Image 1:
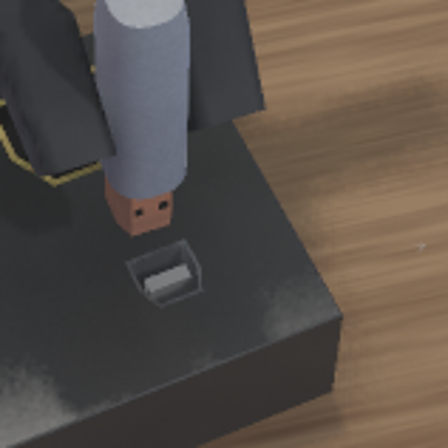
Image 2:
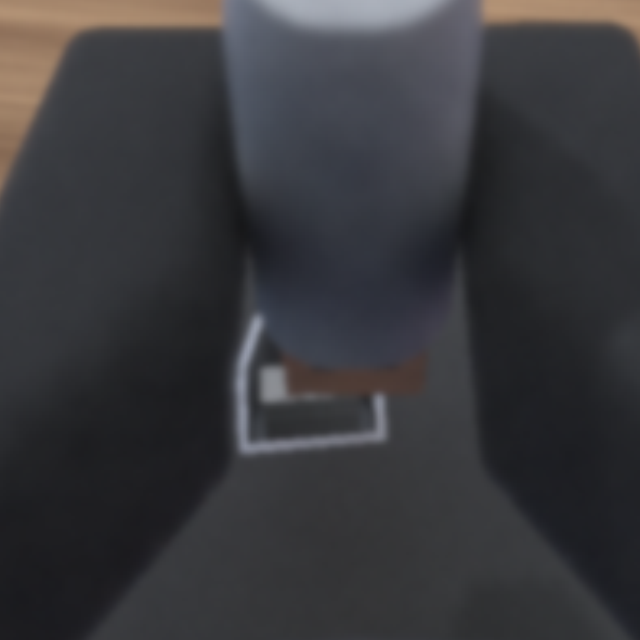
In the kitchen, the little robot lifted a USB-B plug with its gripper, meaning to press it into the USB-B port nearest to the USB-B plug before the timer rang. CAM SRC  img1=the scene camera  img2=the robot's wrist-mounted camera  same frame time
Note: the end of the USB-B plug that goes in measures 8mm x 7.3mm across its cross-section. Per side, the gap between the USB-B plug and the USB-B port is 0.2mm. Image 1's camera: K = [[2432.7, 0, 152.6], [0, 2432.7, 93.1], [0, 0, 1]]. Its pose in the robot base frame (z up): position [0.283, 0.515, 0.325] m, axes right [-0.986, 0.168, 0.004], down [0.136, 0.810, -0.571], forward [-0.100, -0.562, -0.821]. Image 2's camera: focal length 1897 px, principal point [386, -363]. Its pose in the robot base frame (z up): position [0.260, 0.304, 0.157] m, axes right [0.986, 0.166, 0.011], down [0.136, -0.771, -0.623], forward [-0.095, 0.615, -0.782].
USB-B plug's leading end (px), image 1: [141, 209]
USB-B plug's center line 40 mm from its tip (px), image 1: [141, 36]
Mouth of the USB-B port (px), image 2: [309, 377]
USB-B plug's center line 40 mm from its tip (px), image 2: [352, 15]
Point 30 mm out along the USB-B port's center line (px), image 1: [169, 158]
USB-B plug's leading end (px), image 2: [354, 332]
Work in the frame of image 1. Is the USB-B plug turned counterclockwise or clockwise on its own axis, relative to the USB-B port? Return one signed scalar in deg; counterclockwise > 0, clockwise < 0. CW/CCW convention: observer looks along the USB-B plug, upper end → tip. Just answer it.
-4.1
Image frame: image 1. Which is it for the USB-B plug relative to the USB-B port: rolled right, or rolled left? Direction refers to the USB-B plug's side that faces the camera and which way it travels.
Left
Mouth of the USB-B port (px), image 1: [167, 275]
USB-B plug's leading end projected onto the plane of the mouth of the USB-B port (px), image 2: [355, 413]
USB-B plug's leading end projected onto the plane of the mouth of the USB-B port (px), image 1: [141, 268]
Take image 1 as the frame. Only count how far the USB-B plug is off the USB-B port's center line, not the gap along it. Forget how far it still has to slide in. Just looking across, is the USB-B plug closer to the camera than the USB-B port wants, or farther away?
farther away
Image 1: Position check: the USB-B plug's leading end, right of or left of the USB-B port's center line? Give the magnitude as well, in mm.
Left, 3.7 mm
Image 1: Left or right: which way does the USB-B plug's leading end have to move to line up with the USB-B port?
Right
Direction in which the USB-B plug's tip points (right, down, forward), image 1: [0.00, 0.57, 0.82]
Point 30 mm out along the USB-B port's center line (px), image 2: [297, 199]
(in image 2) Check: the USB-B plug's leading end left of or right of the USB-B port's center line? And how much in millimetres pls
Right, 3.0 mm
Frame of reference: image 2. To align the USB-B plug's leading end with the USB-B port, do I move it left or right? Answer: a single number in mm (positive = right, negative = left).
-3.0
